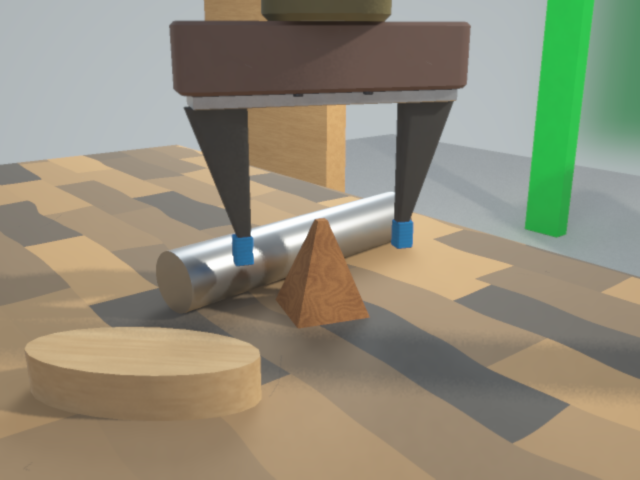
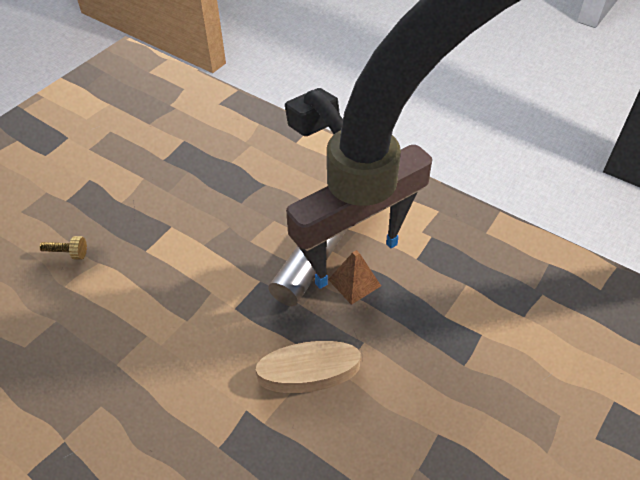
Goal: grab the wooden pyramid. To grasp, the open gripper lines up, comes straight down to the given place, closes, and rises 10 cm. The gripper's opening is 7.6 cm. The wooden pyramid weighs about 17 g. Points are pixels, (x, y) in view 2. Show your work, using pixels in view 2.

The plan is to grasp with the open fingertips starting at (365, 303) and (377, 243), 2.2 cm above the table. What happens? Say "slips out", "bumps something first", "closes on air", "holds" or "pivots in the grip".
Way in: clear.
The fingers overlap it by 0.5 cm from their tips.
They meet a corner or a slope.
That's too steep for friction to hold.
Answer: slips out
